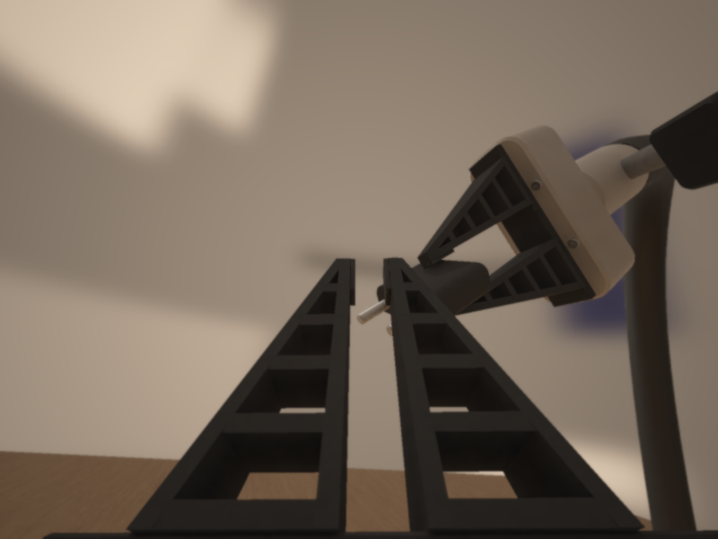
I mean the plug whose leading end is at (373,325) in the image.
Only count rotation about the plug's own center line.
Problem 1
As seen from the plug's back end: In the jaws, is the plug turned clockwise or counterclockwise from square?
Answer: counterclockwise
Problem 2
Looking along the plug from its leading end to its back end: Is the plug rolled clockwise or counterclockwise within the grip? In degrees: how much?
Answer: 25° clockwise
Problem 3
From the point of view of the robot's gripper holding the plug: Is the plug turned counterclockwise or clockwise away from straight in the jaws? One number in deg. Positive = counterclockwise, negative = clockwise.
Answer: 25
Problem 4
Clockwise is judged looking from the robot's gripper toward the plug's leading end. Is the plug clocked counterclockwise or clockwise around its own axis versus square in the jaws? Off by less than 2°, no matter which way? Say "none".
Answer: counterclockwise
